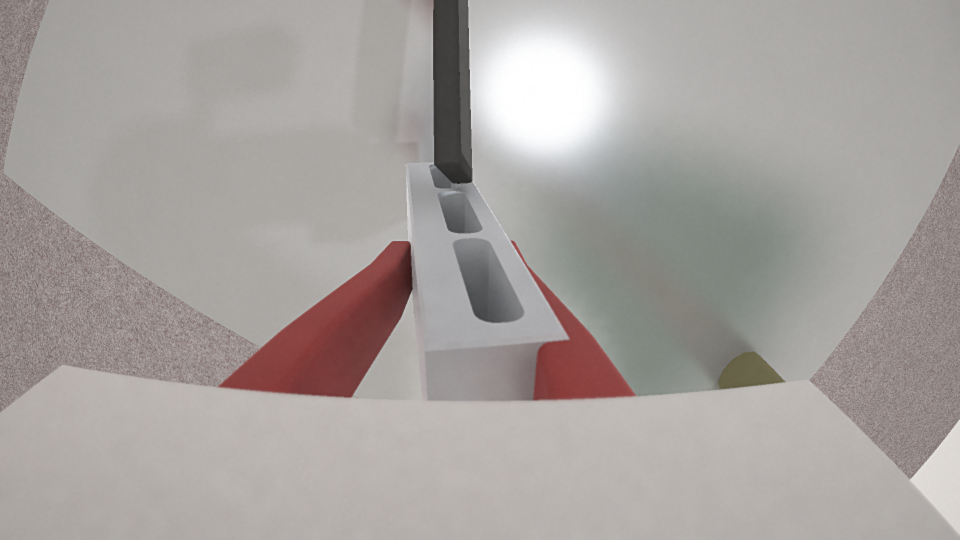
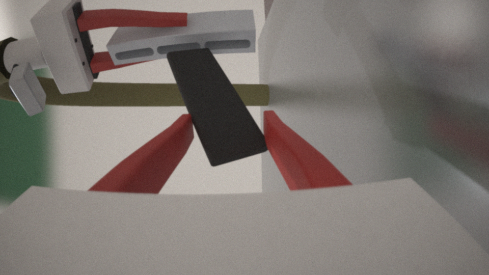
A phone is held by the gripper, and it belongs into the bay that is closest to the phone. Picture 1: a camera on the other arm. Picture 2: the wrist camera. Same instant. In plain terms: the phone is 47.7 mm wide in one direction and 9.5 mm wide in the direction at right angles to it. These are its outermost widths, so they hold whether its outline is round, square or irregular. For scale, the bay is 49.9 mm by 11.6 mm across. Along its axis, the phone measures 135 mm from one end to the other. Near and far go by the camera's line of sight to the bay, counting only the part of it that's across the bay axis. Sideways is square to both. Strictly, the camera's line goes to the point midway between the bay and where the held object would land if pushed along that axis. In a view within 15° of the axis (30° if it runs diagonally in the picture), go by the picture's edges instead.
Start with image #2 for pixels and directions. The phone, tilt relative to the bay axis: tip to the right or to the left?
left

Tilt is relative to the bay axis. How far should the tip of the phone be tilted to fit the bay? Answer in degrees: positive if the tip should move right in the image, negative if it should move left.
+22°

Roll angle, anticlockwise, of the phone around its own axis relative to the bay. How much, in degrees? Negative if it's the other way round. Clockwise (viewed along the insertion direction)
-14

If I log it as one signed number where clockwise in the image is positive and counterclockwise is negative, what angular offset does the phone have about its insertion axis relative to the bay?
14°

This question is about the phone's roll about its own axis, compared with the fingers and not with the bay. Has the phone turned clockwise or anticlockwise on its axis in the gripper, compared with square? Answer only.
clockwise
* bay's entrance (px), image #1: (457, 209)
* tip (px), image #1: (455, 175)
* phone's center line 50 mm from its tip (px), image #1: (453, 56)
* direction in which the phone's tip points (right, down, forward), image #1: [0.03, 1.00, 0.04]
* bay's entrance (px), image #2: (178, 48)
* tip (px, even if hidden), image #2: (188, 53)
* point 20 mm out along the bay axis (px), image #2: (175, 59)
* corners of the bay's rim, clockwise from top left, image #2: (155, 46), (199, 42), (201, 50), (158, 54)
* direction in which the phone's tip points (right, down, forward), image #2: [-0.43, -0.76, 0.49]
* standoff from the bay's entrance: 9.9 mm
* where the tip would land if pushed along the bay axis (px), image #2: (189, 47)
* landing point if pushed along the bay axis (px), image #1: (455, 199)

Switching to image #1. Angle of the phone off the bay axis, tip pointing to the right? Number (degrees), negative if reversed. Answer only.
2

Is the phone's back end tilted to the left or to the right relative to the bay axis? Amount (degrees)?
left, 2°

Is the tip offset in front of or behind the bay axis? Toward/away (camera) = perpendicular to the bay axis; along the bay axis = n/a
behind

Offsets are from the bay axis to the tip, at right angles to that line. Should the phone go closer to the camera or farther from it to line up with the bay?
Closer
